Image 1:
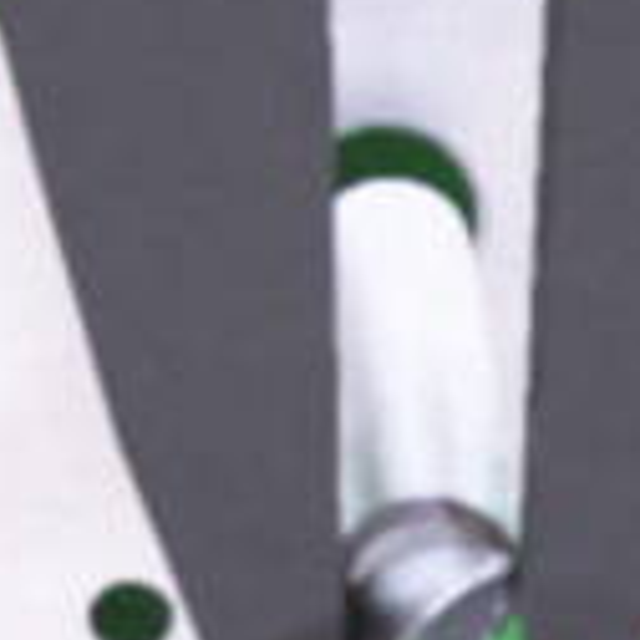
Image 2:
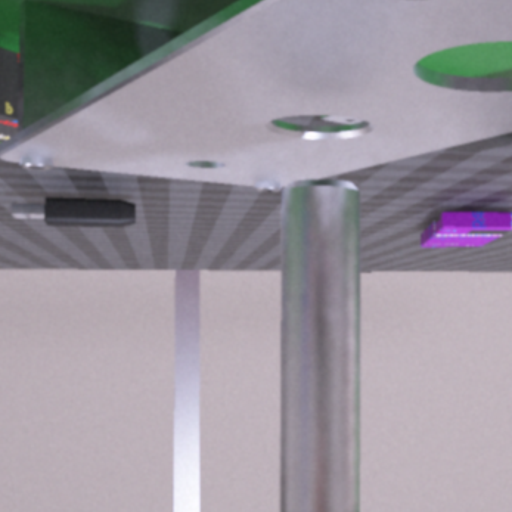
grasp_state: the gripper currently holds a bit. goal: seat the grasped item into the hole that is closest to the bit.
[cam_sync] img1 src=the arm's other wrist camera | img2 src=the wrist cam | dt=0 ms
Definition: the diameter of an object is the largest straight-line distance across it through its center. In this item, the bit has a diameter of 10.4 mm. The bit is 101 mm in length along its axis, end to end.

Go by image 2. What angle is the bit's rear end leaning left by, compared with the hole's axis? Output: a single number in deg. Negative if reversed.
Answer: 0

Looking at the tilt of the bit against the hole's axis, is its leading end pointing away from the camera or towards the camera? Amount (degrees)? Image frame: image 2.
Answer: 0 degrees

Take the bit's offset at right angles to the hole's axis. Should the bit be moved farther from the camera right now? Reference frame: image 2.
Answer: Yes

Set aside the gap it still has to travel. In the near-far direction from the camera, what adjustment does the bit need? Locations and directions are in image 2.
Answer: Move it farther from the camera.
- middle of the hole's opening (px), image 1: (381, 225)
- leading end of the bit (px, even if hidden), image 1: (388, 253)
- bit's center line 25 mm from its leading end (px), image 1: (407, 421)
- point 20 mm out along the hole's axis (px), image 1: (397, 349)
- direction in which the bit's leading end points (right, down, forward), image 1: [-0.03, -0.57, 0.82]
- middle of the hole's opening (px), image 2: (320, 127)
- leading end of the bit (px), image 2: (321, 184)
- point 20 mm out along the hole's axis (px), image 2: (321, 276)
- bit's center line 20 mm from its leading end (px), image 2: (320, 335)
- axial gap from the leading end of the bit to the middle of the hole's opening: 8 mm
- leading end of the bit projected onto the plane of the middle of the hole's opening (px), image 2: (321, 125)
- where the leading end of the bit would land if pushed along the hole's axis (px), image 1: (382, 206)

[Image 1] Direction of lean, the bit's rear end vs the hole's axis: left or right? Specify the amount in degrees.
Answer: 0 degrees
